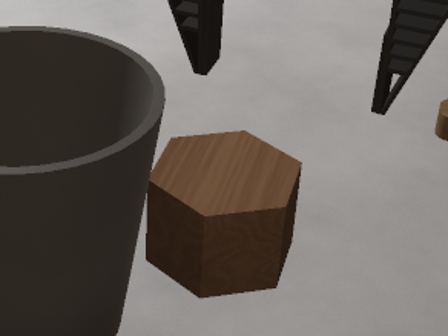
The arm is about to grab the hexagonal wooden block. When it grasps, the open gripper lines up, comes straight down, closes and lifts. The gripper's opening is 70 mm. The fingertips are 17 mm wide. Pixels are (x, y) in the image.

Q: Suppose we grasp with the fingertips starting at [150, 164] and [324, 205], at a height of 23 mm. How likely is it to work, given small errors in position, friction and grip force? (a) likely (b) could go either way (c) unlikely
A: a
